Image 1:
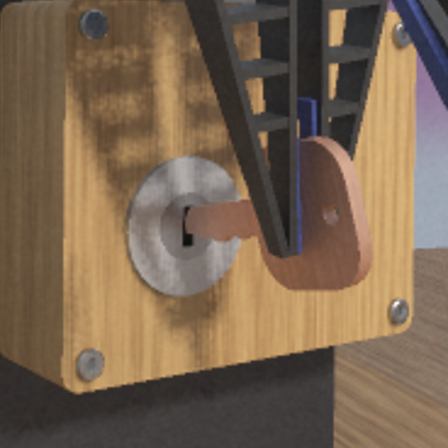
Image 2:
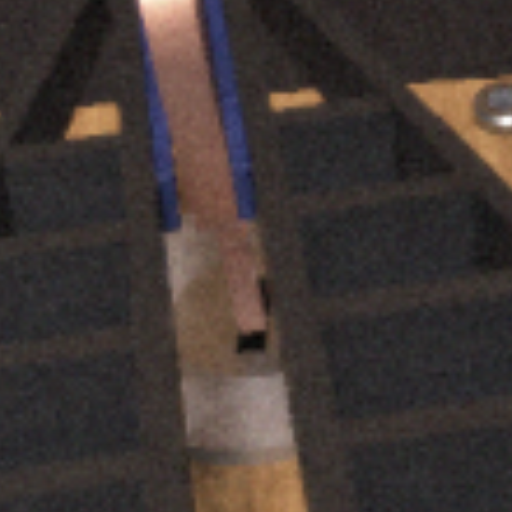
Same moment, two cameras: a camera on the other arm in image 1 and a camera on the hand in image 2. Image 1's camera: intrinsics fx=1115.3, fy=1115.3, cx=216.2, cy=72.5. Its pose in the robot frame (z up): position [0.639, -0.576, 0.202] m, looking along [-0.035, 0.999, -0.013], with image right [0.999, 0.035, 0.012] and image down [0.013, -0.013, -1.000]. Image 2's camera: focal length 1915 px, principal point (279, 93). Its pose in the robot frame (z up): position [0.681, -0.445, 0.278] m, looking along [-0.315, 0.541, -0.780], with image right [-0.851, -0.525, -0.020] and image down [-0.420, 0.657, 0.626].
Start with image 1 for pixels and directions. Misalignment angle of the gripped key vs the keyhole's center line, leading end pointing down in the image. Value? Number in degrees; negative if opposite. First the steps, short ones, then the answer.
Leading end at (189, 226)
50 mm back along its center line: (357, 210)
If it were straight, that would be at (356, 264)
The difference has a component of 53.1 px up in the image
At about 5.93 px/mm, that's 53.1 / 5.93 = 9.0 mm
Its back end leans asin(9.0 / 50) = 10° that way, so its leading end points down in the image
=> 10
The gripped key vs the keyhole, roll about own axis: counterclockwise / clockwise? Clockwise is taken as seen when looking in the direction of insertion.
Counterclockwise
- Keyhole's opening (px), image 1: (188, 226)
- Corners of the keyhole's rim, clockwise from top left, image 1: (183, 206), (193, 205), (192, 246), (182, 247)
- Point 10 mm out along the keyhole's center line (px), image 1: (216, 232)
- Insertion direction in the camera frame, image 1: [-0.58, -0.02, 0.81]
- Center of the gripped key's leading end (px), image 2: (251, 312)
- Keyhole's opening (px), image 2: (253, 314)
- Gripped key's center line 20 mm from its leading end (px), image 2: (215, 158)
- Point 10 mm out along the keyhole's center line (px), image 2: (238, 224)
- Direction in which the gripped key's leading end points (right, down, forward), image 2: [0.12, 0.65, 0.75]
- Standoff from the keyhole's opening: 0.4 mm
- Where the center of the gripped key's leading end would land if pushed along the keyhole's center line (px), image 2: (252, 315)
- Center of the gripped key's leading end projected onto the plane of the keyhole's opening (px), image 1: (188, 226)
